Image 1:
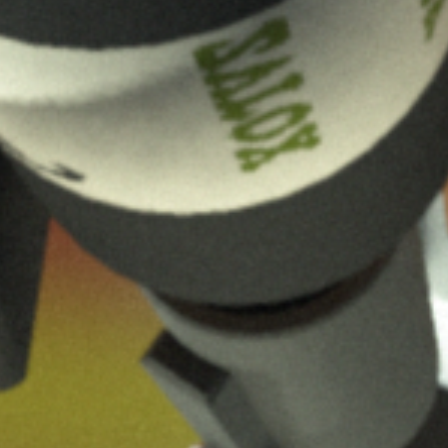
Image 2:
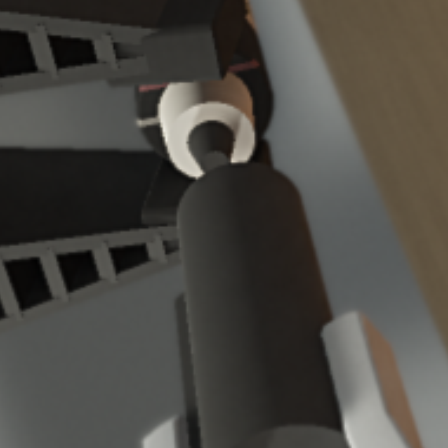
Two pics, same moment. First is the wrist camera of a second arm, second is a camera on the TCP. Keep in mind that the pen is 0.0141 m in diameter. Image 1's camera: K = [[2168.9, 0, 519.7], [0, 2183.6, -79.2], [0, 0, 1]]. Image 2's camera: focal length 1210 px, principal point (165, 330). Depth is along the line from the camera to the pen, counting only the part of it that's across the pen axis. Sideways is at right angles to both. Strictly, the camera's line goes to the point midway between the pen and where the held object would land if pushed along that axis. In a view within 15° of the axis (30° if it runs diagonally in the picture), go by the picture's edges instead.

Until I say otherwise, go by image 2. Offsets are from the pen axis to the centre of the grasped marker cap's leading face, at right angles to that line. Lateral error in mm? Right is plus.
2.2 mm

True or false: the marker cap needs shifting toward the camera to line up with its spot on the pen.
True

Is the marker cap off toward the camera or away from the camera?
away from the camera
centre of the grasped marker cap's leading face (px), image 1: (259, 187)
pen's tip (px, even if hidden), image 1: (281, 174)
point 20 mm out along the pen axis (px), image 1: (315, 266)
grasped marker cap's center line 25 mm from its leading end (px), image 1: (300, 288)
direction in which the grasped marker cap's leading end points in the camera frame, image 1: [0.00, -0.38, -0.92]
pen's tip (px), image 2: (214, 164)
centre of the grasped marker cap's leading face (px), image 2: (240, 215)
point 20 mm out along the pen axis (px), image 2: (228, 245)
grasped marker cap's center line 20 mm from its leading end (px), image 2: (257, 305)
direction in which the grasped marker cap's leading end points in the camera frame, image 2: [-0.06, -0.63, 0.78]
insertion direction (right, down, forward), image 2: [-0.06, -0.63, 0.78]
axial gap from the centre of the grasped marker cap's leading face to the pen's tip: 10.3 mm
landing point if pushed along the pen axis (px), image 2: (232, 175)
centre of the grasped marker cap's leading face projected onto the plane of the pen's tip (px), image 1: (237, 134)
